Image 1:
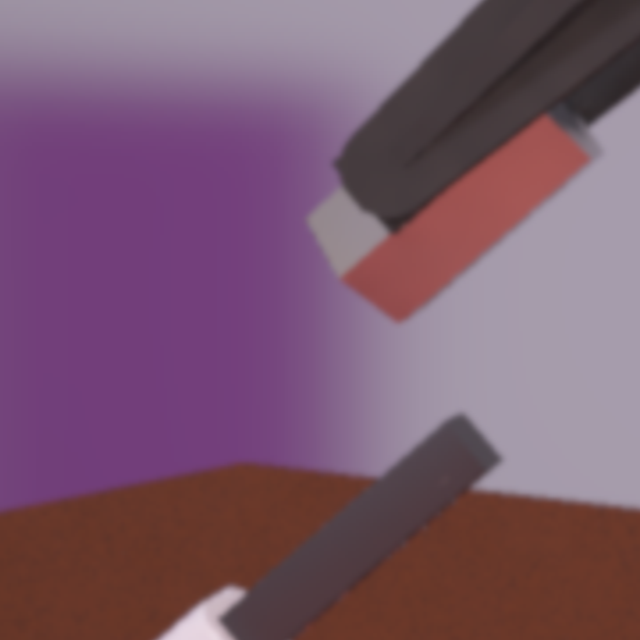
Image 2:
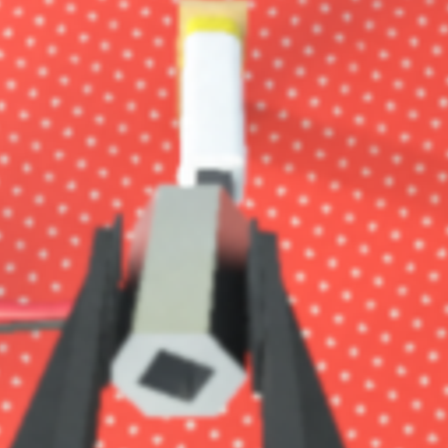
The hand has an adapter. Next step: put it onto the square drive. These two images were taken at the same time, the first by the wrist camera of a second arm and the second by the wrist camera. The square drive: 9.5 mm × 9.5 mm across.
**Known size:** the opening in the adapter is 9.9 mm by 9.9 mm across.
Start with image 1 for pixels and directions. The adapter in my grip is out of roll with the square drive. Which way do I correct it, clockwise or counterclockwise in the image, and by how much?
Counterclockwise, by 23.7°.

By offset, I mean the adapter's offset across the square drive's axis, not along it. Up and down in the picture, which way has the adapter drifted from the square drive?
Up

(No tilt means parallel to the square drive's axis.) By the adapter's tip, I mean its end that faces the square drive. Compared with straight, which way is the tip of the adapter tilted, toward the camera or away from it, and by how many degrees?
Away from the camera, 3.8°
